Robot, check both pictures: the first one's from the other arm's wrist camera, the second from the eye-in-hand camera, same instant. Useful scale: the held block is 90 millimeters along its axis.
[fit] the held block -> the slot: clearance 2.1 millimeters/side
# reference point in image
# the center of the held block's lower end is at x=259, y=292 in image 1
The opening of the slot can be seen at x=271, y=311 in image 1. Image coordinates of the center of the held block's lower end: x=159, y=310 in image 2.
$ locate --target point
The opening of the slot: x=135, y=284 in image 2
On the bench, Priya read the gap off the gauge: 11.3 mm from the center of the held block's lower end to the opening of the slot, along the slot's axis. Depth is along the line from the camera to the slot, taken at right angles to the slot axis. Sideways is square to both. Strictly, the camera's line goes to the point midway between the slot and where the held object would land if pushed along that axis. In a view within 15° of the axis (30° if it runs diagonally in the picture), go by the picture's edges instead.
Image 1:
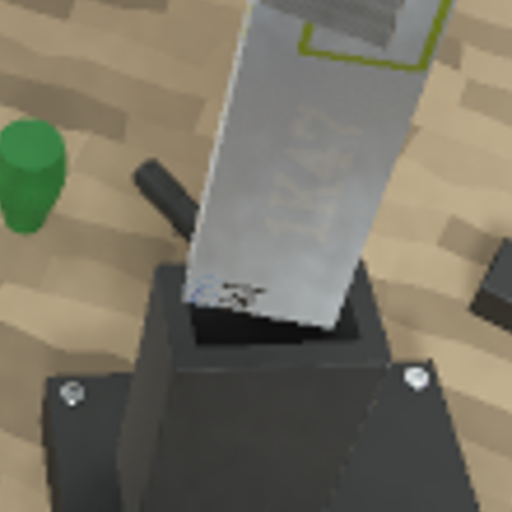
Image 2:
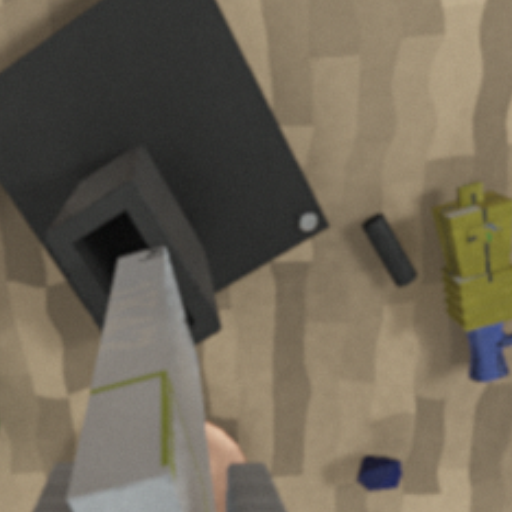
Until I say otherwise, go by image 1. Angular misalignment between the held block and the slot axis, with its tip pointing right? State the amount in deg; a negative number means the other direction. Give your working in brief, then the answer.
Tip at x=259, y=292
50 mm back along its center line: x=315, y=105
If it were straight, that would be at x=315, y=105
The difference has a component of 0.0 px right
At about 6.88 px/mm, that's 0.0 / 6.88 = 0.0 mm
Its back end leans asin(0.0 / 50) = 0° that way
So: 0
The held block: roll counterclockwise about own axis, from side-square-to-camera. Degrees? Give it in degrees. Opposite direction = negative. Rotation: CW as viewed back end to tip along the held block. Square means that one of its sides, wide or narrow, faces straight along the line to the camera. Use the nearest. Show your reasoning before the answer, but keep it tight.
Across its tip, its midline runs from x=185, y=279 to x=333, y=305
Square to the camera, that would run from x=187, y=269 to x=332, y=315
So it's rolled about 9° counterclockwise
So: 9
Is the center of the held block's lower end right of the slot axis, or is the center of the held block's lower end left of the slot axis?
left
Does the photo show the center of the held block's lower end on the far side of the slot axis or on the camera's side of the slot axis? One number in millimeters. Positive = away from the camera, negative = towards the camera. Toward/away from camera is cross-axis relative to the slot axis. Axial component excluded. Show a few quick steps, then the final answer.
Image 1: tip at x=259, y=292, slot at x=271, y=311
Image 2: tip at x=159, y=310, slot at x=135, y=284
Let g be the gap along the axis, d the offset away from image 1's camera, and s the offset to the right in image 1
s ≈ -2.9 mm
In image 1 it looks 2.4 mm out along the axis: 0.58 g + 0.82 d + 0.01 s = 2.4
In image 2 it looks 5.6 mm across the axis (right is positive): -0.97 d - 0.23 s = 5.6
Solving: g = 11.4 mm, d = -5.1 mm
So: -5.1
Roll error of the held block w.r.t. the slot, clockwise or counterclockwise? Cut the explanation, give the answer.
clockwise
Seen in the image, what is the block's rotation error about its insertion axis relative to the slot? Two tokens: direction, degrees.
clockwise 15
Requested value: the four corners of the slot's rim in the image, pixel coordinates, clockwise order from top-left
x=183, y=282, x=343, y=275, x=361, y=340, x=196, y=347
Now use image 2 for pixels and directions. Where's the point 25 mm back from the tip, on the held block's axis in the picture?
x=159, y=353
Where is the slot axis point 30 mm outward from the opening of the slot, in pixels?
x=130, y=329
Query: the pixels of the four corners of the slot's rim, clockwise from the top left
x=71, y=243, x=125, y=209, x=196, y=323, x=144, y=353
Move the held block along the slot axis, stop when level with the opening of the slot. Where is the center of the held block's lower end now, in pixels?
x=159, y=294
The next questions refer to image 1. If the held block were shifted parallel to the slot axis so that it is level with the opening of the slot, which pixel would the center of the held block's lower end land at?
x=248, y=327
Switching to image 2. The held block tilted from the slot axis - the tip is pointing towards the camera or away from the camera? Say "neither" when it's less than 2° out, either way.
neither
